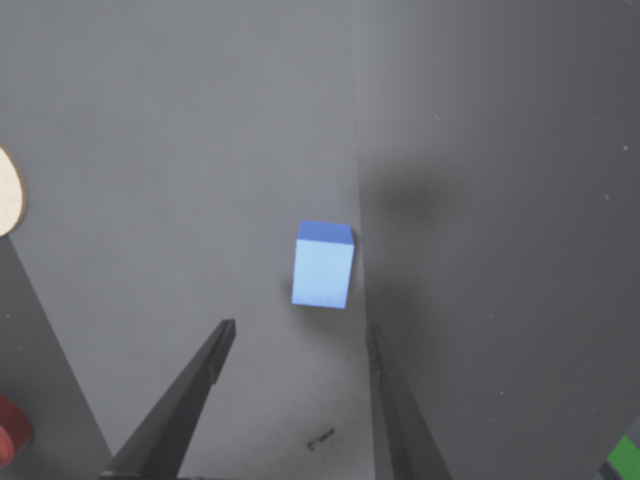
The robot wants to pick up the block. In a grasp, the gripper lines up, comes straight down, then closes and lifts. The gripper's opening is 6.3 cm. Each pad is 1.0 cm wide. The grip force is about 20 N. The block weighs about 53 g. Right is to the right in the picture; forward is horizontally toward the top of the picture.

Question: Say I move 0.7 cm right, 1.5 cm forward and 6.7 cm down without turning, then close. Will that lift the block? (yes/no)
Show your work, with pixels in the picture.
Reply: Open fingertips: [270, 245] and [365, 247]
Their height above the table: 2.1 cm
Way in: clear.
The fingers overlap it by 1.8 cm from their tips.
Width at the pads: 3.3 cm
Once gripped, the pads press on it head-on.
Weight: about 53 g
Center of mass: [322, 262], 1.2 cm horizontally from the middle of where it's gripped
The pads can hold that.
Answer: yes

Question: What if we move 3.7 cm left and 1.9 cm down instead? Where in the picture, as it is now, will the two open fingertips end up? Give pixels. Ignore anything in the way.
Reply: [177, 304] and [292, 306]

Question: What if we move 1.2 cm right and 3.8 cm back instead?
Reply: [265, 388] and [384, 391]

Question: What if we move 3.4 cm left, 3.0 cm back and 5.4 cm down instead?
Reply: [212, 313] and [304, 315]

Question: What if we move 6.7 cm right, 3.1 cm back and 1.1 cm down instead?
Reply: [368, 362] and [483, 365]

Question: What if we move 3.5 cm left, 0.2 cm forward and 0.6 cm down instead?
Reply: [169, 316] and [294, 319]

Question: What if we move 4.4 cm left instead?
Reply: [146, 325] and [274, 328]

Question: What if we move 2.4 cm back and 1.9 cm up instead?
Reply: [230, 396] and [367, 399]
